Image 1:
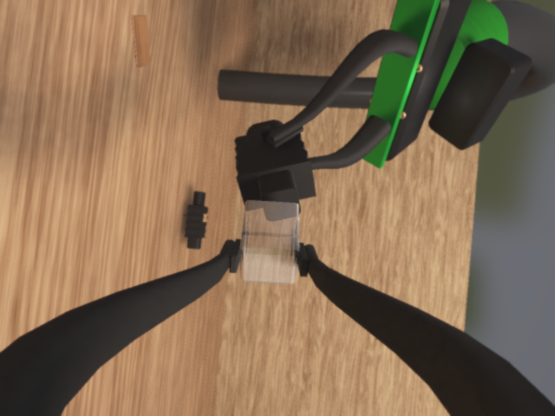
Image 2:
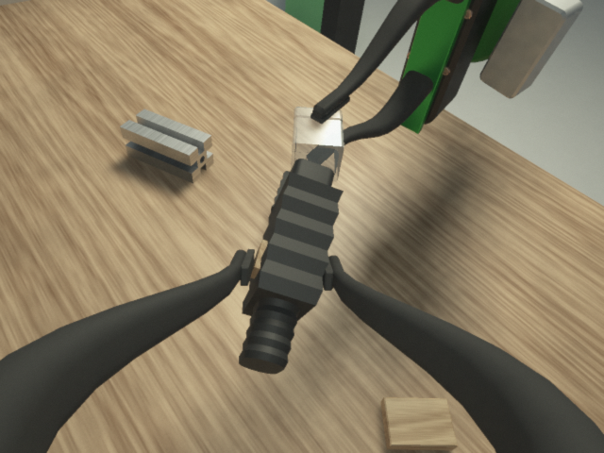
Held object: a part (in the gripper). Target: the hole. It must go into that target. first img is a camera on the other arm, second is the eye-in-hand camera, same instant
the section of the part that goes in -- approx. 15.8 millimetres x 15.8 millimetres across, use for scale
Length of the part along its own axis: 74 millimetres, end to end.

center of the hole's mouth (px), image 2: (316,163)

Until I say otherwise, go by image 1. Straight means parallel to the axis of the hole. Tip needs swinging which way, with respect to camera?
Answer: Away from the camera.

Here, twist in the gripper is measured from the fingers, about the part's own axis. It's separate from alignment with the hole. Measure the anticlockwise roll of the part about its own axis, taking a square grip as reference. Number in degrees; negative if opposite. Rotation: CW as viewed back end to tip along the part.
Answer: -13
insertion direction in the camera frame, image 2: [0.03, -0.80, 0.60]
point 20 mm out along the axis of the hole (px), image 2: (315,200)
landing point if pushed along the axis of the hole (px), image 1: (280,223)
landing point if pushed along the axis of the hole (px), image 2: (311,155)
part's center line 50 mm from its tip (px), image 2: (279,293)

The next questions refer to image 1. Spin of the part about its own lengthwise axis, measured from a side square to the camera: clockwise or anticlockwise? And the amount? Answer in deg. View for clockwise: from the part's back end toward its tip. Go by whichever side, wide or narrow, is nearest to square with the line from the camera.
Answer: clockwise, 1 degree

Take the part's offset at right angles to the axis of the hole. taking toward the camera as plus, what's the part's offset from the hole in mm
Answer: -2.4 mm

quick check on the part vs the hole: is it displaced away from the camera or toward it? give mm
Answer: away from the camera, 2.4 mm
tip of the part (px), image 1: (281,205)

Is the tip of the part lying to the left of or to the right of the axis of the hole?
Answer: right

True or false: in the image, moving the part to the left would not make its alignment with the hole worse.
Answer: True
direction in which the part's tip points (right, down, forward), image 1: [0.11, 0.59, -0.80]
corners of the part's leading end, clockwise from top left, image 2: (298,156), (335,170), (322,190), (288,177)
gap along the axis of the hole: 10.3 mm

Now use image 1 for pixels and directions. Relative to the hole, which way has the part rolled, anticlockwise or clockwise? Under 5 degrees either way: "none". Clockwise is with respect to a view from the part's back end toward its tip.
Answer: clockwise
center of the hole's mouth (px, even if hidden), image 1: (270,219)
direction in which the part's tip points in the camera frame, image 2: [0.22, -0.85, 0.49]
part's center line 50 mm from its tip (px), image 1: (269,150)
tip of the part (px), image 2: (311,174)

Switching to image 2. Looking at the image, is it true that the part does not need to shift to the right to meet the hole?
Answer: No

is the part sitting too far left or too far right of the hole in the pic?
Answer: too far left

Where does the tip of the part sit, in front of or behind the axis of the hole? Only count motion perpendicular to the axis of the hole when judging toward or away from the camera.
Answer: in front

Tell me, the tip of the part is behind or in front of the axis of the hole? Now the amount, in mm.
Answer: in front, 4.3 mm
